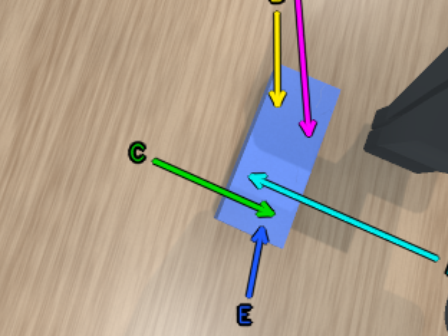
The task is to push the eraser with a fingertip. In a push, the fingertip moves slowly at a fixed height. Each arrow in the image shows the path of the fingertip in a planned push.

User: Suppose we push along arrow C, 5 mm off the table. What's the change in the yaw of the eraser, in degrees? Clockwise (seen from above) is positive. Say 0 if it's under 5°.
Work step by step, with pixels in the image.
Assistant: The push goes from [154, 161] to [271, 213].
In the image, it goes mostly right.
The center of mass is at [277, 154].
The push's line passes below the center of mass.
Pushing right, below the center of mass, turns it counterclockwise.
Answer: -43
